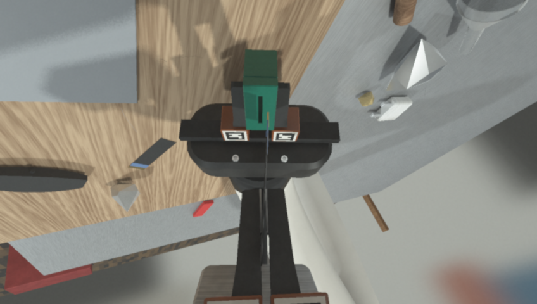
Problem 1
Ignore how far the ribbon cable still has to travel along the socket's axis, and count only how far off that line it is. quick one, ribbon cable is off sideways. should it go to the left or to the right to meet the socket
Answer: to the left

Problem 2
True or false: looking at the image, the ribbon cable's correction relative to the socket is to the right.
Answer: False

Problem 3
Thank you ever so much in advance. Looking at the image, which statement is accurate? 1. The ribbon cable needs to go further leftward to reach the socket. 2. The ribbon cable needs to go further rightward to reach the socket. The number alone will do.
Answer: 1

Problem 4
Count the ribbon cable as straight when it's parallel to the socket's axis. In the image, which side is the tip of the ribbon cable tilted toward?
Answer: Right
